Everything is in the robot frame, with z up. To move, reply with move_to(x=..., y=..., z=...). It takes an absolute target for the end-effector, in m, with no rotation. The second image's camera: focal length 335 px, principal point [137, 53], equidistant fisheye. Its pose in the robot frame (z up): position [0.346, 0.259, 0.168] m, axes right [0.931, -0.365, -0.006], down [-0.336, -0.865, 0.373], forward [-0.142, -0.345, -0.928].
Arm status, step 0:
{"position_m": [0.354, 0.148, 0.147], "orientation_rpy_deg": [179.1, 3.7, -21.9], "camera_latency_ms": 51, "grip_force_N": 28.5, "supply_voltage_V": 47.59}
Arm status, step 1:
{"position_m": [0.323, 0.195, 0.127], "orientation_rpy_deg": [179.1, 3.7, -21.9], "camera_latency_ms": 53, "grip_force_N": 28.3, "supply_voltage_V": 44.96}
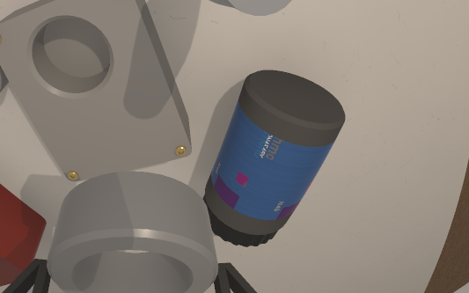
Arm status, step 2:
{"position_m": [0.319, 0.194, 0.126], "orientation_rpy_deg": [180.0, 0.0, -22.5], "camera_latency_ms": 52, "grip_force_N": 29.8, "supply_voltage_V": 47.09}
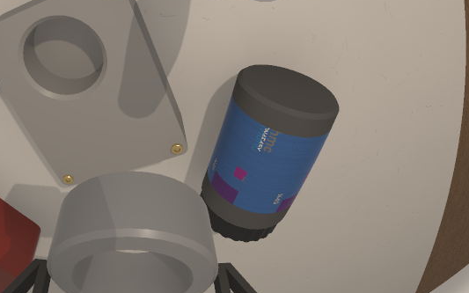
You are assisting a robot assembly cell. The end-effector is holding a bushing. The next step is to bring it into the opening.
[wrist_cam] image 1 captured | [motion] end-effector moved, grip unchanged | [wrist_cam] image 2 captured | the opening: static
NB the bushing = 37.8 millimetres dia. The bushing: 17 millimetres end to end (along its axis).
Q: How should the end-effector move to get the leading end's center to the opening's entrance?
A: move_to(x=0.291, y=0.216, z=0.044)
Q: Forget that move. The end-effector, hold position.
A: move_to(x=0.319, y=0.194, z=0.126)
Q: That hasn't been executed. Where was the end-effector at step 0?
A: [0.354, 0.148, 0.147]
